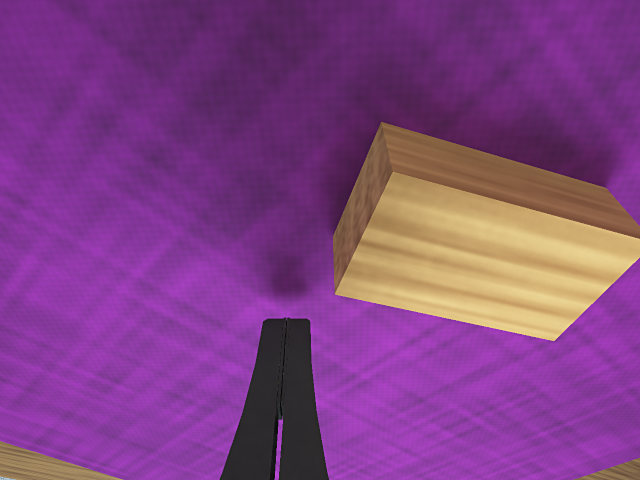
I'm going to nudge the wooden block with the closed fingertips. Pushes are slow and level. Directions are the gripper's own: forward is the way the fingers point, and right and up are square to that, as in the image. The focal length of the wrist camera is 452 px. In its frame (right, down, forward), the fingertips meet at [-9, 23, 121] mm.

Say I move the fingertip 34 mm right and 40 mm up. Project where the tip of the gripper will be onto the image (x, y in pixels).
[438, 201]

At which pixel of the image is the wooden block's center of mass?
[474, 239]

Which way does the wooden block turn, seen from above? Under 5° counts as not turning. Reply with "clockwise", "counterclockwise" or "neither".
clockwise

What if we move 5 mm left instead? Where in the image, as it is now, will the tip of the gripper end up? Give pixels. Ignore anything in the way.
[269, 324]

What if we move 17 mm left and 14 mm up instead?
[215, 289]
